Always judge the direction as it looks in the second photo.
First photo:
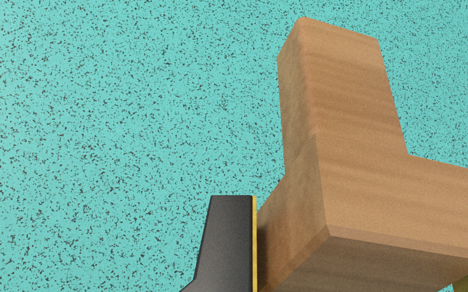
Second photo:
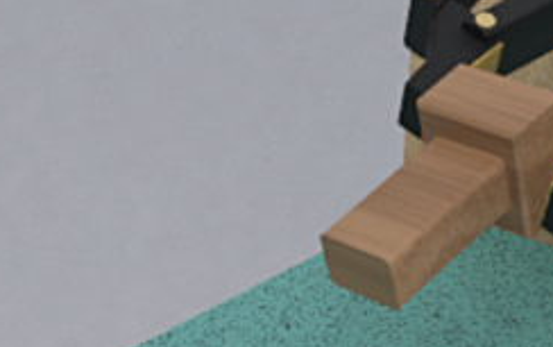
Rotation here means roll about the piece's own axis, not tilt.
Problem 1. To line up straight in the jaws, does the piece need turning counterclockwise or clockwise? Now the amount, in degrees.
20.0 degrees clockwise
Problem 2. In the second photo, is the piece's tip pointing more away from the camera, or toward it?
toward
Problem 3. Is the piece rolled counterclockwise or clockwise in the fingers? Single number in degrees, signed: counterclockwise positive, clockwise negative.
+20.0
